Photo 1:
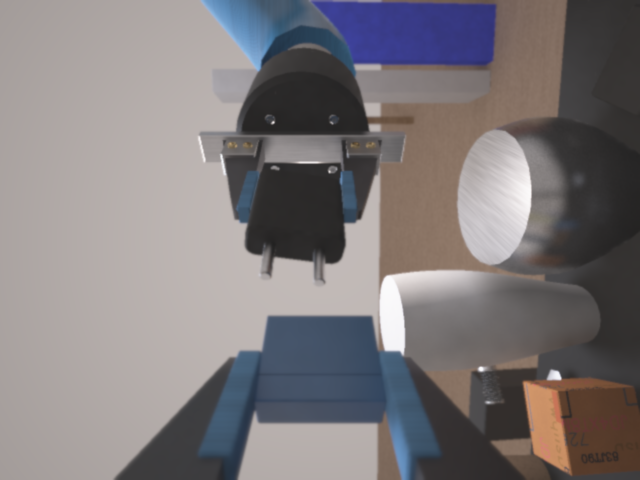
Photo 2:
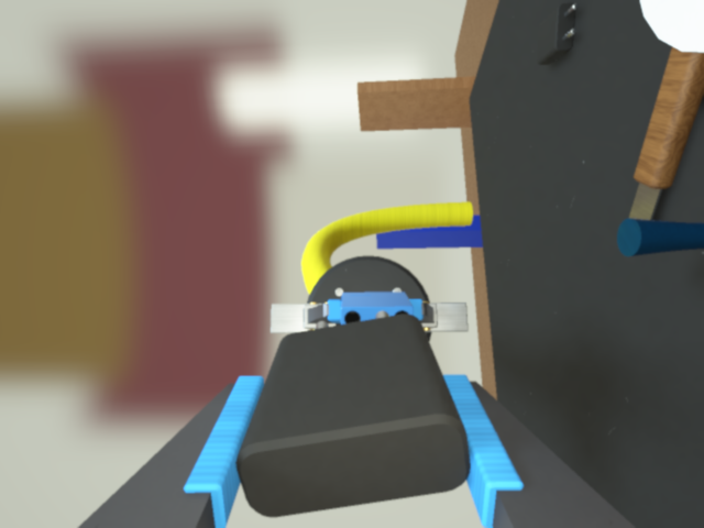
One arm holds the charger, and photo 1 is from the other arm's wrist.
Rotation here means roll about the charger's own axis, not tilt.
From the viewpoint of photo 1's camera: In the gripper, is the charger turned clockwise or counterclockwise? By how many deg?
Clockwise, 10.1 degrees

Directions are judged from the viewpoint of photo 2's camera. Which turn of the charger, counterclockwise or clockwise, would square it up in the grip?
Clockwise

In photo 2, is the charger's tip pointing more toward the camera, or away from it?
Away
